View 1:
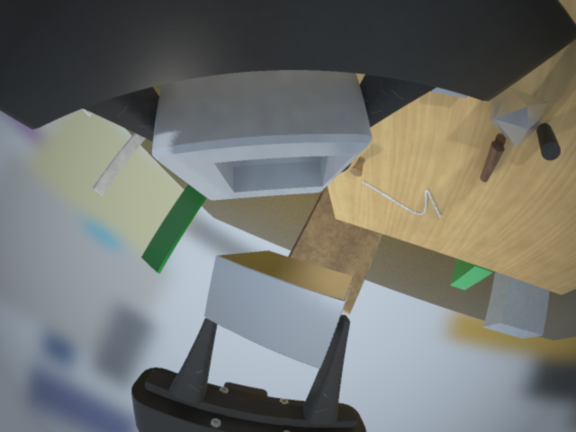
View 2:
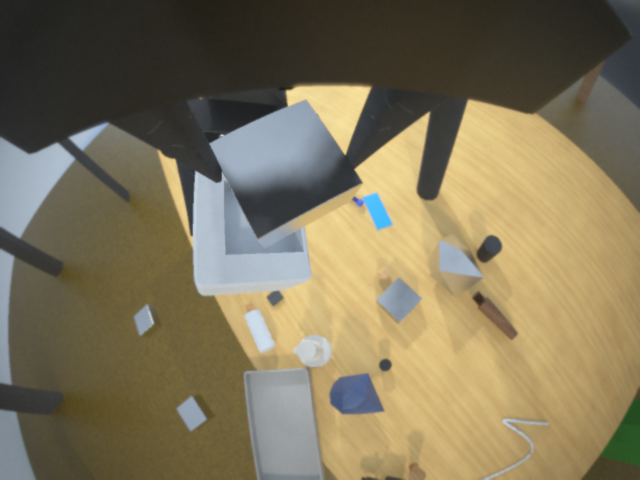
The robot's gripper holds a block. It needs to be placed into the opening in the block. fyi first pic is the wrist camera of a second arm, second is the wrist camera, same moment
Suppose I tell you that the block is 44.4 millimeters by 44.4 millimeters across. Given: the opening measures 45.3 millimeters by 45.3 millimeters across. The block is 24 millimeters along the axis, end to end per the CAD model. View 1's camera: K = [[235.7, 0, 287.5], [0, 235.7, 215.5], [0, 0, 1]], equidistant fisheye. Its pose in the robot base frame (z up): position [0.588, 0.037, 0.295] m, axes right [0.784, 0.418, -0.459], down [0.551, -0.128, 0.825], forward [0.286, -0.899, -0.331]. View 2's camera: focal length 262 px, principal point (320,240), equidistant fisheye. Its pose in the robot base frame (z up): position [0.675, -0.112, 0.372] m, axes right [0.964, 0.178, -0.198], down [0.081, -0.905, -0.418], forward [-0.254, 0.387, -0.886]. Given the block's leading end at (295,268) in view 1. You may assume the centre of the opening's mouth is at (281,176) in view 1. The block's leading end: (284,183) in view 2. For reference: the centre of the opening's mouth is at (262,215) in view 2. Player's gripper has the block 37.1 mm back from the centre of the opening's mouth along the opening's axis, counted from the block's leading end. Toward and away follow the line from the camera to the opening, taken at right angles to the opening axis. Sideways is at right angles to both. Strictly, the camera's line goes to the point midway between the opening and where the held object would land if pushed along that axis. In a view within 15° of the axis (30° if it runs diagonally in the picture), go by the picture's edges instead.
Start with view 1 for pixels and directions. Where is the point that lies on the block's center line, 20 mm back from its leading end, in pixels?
(282,314)
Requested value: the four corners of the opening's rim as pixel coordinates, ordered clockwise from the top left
(213,163), (353,155), (322,186), (233,192)
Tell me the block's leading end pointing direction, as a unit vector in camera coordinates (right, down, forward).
[0.25, -0.97, 0.01]
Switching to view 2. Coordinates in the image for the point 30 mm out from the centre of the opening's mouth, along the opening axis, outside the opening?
(276,192)
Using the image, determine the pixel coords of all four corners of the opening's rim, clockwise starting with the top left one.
(223,180), (295,183), (303,251), (225,254)
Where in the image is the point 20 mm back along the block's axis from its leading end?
(283,165)
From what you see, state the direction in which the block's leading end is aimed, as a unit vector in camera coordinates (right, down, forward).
[-0.10, 0.15, 0.98]
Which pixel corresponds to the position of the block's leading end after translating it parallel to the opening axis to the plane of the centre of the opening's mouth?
(266,213)
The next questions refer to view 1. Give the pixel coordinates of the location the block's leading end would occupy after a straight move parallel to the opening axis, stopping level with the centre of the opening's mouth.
(287,175)
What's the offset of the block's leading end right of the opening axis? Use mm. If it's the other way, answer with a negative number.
2.5
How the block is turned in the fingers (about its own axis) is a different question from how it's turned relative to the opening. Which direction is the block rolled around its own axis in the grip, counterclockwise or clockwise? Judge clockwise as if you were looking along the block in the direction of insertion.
counterclockwise
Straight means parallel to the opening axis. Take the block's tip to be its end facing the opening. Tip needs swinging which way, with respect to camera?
Away from the camera.
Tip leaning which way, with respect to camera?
Toward the camera.
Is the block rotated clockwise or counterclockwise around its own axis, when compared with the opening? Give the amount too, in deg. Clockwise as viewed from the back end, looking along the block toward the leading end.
counterclockwise, 24 degrees
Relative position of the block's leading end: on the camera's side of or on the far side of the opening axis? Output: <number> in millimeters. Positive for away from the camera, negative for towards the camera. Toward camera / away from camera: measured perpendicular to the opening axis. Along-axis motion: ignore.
-0.8
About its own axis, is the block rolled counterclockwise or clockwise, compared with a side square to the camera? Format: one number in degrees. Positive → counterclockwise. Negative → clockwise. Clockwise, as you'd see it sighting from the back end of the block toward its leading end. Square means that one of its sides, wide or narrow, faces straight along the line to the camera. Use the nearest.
15
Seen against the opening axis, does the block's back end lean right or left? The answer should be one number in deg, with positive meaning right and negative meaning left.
-19
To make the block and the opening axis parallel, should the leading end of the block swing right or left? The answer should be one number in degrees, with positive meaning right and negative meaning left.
-19
